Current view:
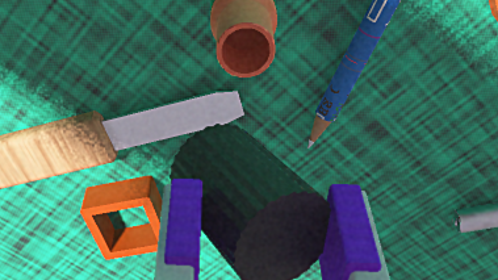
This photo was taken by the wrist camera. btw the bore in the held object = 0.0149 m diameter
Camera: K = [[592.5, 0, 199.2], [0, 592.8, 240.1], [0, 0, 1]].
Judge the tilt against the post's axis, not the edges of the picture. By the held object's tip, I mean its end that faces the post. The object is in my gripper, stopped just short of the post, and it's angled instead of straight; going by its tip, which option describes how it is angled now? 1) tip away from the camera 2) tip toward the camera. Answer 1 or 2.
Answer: 1
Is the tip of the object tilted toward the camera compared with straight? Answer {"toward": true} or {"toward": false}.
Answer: {"toward": false}
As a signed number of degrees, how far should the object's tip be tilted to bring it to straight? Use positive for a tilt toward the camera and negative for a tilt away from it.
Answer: +6°
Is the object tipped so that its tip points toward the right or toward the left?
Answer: Its tip points toward the left.
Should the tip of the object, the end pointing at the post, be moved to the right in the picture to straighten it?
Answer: Yes
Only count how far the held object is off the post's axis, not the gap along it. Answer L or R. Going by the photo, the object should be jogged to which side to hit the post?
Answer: R
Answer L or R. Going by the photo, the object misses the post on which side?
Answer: L
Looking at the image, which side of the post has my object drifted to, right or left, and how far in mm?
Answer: Left, 7.6 mm
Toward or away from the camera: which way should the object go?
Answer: Toward the camera
